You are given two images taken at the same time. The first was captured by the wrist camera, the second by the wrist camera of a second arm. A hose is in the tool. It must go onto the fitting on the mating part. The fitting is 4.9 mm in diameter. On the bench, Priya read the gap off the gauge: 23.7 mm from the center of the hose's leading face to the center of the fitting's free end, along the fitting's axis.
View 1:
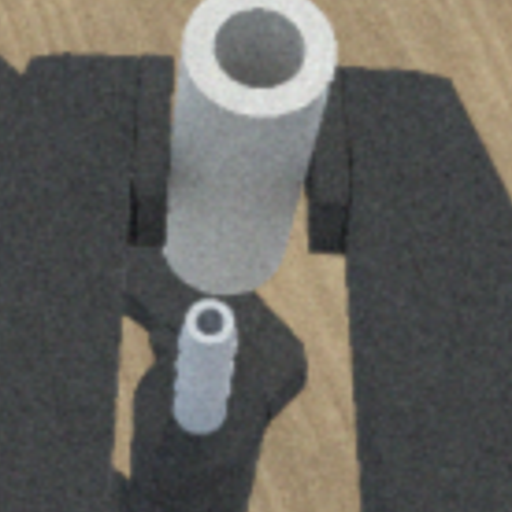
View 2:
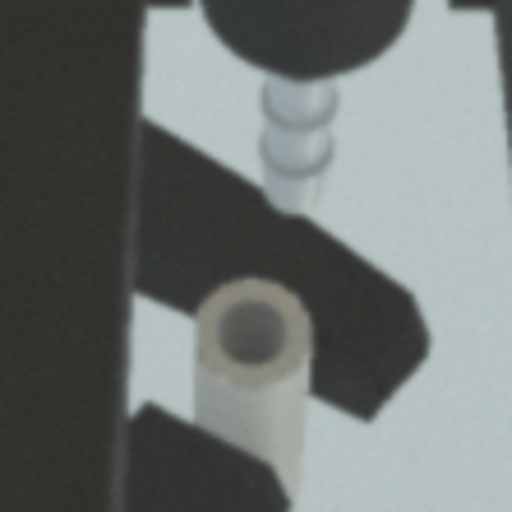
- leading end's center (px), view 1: (223, 238)
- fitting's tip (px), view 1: (210, 321)
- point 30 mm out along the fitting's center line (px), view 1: (229, 159)
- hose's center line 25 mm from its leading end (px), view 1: (255, 71)
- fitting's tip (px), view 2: (294, 188)
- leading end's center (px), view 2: (252, 332)
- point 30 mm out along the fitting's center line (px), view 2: (281, 397)
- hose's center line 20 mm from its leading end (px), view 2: (249, 444)
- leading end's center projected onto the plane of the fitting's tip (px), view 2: (258, 160)
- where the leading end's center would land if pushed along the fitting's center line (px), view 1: (209, 357)
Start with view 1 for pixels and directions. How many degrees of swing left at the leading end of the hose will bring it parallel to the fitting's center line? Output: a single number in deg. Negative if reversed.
-2
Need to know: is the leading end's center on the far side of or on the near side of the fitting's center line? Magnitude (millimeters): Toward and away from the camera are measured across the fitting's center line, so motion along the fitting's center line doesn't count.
near side, 3.1 mm
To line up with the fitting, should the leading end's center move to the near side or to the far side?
far side
